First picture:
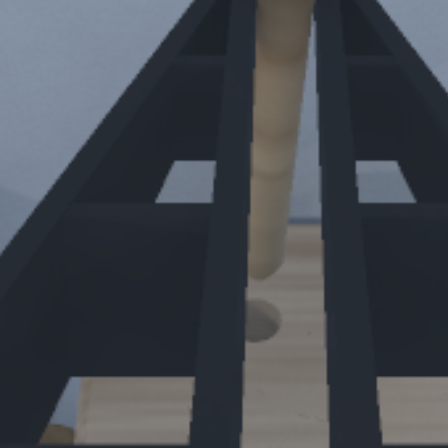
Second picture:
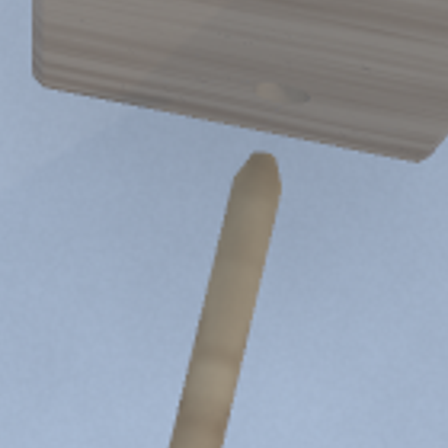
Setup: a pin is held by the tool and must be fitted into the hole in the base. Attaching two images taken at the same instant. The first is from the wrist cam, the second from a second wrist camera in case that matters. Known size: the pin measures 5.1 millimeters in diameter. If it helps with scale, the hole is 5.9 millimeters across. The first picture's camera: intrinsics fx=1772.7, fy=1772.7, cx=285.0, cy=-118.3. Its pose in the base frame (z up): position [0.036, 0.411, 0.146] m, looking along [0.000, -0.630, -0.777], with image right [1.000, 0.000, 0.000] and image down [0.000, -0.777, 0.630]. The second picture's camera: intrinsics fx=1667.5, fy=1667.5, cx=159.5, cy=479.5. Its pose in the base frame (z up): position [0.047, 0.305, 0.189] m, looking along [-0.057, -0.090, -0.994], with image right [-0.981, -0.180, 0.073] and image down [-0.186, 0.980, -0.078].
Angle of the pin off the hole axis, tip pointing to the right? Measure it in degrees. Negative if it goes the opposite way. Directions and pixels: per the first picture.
-3
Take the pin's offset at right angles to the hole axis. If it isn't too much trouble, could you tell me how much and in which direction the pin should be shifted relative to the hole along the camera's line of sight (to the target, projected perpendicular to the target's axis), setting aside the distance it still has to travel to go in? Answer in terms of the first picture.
2.0 mm toward the camera
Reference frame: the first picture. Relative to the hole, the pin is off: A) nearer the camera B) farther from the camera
B
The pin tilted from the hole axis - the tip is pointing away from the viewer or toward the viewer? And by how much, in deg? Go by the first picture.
9 degrees away
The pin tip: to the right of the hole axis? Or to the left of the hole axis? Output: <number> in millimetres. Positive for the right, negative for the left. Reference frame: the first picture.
0.5
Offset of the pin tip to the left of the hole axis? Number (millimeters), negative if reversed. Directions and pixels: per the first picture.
-0.5
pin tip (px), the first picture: [258, 269]
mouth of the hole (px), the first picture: [255, 320]
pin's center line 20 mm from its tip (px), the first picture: [268, 170]
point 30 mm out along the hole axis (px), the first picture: [251, 134]
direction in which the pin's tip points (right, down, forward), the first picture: [-0.06, 0.66, 0.74]
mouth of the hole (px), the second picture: [281, 93]
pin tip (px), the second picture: [263, 157]
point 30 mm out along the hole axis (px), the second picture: [229, 381]
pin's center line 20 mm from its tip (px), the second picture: [221, 337]
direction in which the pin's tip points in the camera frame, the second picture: [0.23, -0.94, 0.25]
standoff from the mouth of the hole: 6.3 mm
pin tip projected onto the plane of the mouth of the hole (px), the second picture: [274, 98]
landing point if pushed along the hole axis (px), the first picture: [259, 305]
